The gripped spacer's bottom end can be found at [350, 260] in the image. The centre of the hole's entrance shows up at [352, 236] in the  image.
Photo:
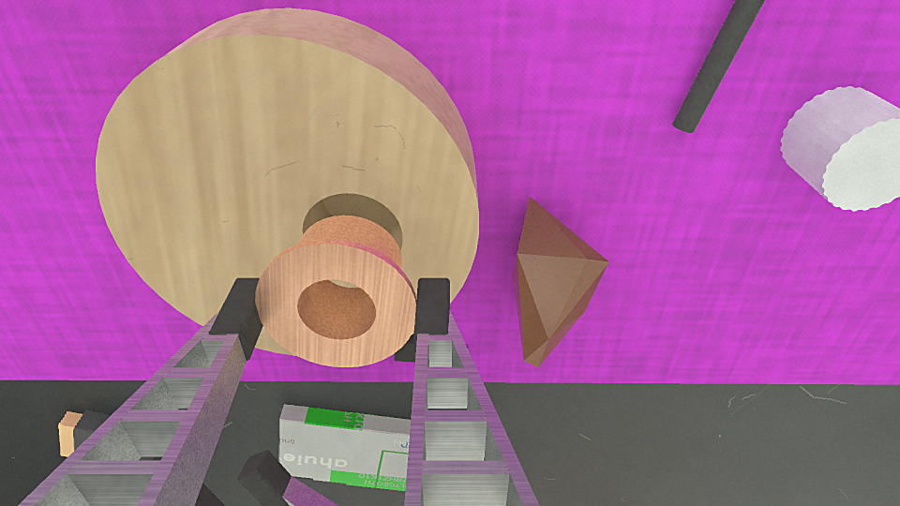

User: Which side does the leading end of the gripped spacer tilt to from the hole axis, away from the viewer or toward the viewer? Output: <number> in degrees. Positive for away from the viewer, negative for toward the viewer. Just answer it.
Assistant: 1.9
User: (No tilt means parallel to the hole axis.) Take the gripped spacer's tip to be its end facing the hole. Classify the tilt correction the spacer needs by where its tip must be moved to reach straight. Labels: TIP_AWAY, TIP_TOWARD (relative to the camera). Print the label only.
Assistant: TIP_TOWARD
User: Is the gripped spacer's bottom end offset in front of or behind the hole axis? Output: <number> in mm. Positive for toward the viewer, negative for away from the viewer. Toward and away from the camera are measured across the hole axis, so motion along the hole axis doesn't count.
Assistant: 6
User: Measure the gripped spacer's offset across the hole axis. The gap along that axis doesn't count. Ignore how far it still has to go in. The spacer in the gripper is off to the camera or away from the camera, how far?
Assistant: To the camera, 6 mm.
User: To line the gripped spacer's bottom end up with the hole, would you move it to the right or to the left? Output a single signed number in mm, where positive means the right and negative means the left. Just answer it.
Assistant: -1
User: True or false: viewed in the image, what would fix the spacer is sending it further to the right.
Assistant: False
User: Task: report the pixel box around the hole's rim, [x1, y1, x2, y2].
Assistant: [302, 193, 402, 275]
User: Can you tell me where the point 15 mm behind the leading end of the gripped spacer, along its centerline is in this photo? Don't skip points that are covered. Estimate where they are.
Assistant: [341, 294]
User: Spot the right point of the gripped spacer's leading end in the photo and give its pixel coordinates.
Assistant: [400, 273]
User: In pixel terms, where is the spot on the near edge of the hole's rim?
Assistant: [363, 195]
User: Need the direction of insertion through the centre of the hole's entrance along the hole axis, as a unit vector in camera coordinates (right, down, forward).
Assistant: [0.00, -0.59, 0.81]
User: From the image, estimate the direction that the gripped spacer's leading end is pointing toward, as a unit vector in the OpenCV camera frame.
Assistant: [0.00, -0.56, 0.83]
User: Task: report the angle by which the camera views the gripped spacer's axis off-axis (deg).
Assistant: 36.3
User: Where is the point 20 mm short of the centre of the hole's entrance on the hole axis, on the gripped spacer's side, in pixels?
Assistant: [342, 277]
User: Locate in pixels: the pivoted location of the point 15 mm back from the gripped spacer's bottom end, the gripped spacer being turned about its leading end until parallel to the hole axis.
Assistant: [341, 296]
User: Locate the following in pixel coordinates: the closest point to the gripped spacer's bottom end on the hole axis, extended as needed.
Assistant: [343, 275]
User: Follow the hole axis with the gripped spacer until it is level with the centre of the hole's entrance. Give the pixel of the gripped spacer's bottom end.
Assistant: [359, 222]
